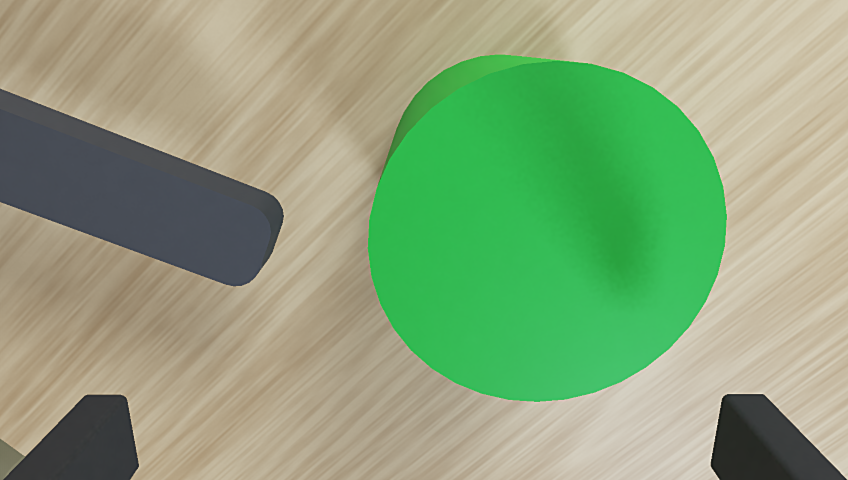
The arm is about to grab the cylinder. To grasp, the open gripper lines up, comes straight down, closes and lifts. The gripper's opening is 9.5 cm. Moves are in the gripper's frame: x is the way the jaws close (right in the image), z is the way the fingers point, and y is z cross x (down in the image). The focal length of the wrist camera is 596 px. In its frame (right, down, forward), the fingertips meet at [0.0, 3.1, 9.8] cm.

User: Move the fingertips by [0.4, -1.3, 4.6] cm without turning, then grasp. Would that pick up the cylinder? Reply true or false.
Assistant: false

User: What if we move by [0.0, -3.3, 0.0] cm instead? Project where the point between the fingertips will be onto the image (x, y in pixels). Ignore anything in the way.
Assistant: [424, 241]
